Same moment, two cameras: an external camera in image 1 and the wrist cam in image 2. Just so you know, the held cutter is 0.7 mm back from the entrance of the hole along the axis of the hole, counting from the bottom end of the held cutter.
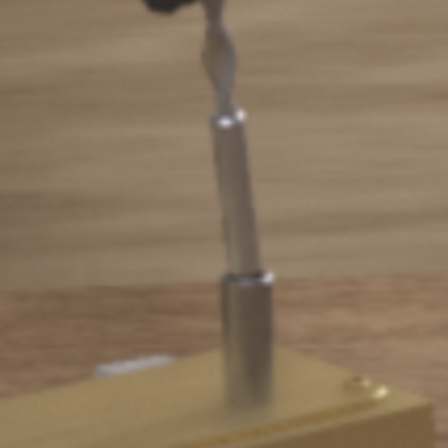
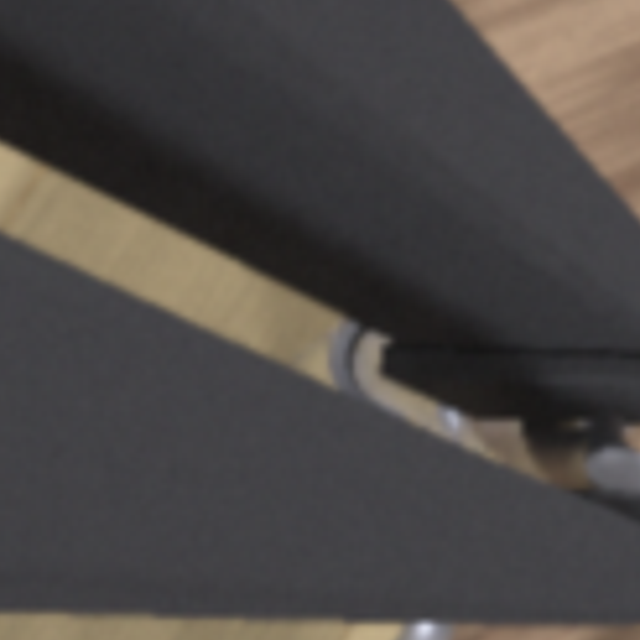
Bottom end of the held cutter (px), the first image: (245, 271)
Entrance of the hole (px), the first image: (246, 274)
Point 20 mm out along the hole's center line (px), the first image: (243, 157)
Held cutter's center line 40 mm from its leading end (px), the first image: (218, 53)
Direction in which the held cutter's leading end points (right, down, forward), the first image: [0.14, 0.89, 0.43]
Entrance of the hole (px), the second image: (388, 362)
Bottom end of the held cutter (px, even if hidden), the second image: (390, 364)
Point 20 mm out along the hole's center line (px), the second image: (451, 321)
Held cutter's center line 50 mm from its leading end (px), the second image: (565, 443)
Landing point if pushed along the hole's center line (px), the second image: (388, 365)
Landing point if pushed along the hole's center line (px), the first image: (245, 274)
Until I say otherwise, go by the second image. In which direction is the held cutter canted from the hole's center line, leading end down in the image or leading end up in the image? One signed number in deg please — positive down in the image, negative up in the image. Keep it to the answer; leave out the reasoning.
-12.9
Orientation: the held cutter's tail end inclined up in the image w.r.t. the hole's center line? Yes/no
No
